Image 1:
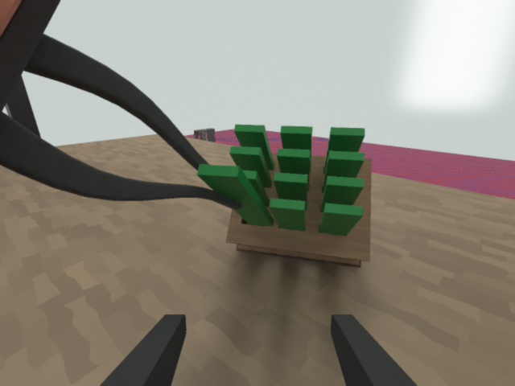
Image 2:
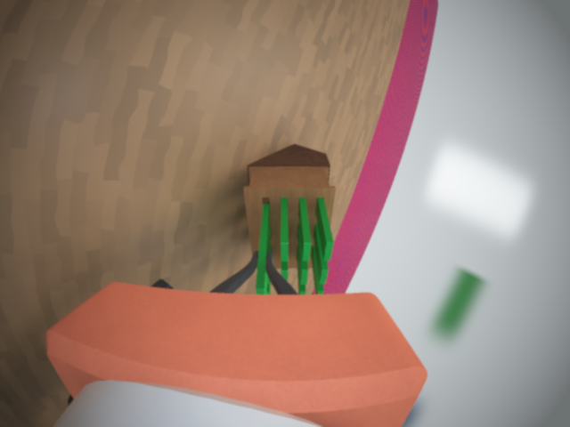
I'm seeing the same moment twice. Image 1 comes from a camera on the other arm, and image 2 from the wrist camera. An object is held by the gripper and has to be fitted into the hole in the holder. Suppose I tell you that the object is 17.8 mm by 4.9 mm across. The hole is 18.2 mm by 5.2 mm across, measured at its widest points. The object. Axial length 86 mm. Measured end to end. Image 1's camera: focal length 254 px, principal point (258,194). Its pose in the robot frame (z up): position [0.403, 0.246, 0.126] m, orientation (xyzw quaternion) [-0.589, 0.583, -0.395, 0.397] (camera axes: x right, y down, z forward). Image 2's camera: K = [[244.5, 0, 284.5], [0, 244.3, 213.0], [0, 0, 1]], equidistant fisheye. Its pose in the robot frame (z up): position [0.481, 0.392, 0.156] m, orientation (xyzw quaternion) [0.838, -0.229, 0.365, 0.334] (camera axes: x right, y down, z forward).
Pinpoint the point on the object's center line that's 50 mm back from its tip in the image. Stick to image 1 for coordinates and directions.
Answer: (242,199)

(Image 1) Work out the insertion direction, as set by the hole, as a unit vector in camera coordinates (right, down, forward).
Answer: [0.17, 0.33, 0.93]

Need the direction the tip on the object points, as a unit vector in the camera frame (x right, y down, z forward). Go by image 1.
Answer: [0.22, 0.34, 0.91]

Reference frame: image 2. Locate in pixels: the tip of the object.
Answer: (266,212)

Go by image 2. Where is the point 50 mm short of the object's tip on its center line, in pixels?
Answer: (263,254)

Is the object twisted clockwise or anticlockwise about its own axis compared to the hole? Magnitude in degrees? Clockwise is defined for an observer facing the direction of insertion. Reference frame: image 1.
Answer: 0.0°

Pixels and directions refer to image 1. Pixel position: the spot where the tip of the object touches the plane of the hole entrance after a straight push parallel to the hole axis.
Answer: (261,222)

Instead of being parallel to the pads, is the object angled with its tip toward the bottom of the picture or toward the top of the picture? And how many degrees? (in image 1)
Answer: Down, 1.2°

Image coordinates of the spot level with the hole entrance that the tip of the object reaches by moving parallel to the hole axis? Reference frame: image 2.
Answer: (266,212)

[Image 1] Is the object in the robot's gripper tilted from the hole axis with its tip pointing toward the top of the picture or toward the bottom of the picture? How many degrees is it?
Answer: Down, 1.2°

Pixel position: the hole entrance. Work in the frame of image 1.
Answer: (253,221)

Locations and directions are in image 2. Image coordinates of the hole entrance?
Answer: (266,206)

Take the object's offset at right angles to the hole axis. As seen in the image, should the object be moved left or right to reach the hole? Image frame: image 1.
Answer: Left

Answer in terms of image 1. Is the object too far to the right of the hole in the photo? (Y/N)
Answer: Y

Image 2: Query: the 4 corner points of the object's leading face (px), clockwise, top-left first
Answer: (263,203), (269,203), (269,221), (264,221)

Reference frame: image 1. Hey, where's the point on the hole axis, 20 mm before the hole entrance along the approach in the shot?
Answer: (248,214)

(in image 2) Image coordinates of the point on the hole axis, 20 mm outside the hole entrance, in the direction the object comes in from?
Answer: (264,222)

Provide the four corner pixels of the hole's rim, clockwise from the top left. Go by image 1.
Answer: (242,216), (266,219), (265,226), (241,223)

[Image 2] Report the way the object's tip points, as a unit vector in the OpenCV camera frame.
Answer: [-0.02, -0.57, 0.82]

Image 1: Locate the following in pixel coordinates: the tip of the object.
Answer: (261,222)

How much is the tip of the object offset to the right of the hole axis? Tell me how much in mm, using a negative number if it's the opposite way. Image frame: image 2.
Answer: 1
